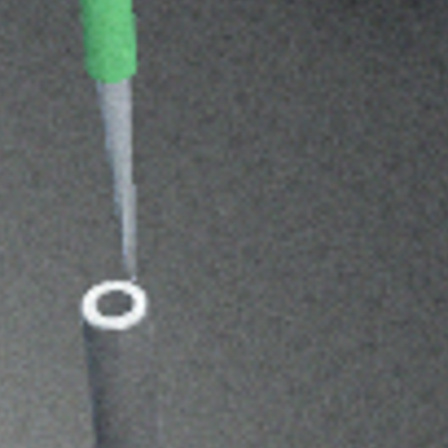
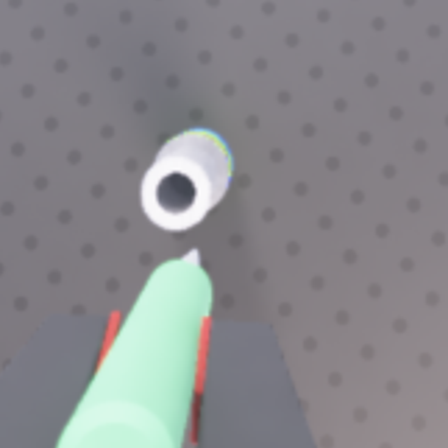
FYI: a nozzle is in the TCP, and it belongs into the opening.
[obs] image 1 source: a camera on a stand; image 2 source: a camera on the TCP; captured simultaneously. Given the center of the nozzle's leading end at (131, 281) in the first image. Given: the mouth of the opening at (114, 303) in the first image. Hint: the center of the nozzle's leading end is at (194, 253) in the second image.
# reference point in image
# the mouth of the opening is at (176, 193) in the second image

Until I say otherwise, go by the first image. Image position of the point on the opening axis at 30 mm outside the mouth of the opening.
(100, 158)
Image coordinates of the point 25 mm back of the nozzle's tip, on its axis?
(120, 158)
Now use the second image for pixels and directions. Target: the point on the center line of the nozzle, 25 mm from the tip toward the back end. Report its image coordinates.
(186, 275)
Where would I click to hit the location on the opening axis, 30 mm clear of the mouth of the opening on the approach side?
(163, 208)
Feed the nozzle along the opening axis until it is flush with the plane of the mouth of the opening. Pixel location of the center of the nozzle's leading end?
(197, 245)
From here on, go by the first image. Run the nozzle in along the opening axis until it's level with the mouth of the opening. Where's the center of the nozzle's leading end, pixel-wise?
(136, 336)
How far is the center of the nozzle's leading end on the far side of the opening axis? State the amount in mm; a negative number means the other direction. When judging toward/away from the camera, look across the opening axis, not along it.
-8
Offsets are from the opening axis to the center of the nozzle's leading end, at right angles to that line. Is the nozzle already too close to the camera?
Yes
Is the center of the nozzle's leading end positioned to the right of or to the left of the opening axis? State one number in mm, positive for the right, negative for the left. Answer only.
+3
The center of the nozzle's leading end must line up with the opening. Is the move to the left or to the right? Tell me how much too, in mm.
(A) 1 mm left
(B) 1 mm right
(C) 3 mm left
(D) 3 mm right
C
